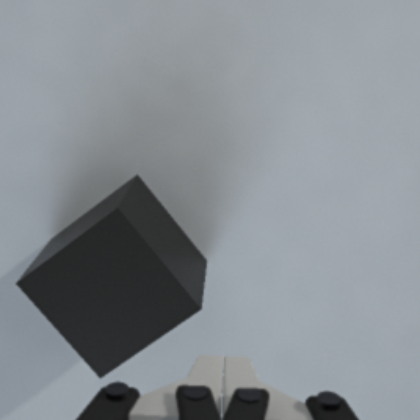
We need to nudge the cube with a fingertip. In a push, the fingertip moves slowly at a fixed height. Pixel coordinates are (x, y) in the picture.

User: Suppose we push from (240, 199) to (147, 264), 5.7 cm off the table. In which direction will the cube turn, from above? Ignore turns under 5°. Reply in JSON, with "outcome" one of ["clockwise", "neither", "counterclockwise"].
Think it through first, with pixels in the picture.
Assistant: In the picture, it goes mostly left.
The center of mass is at (119, 271). Projected to the push's height, it's at (111, 290).
The push's line passes through the center of mass.
Pushing left, through the center of mass, slides it with almost no turn.
Answer: {"outcome": "neither"}
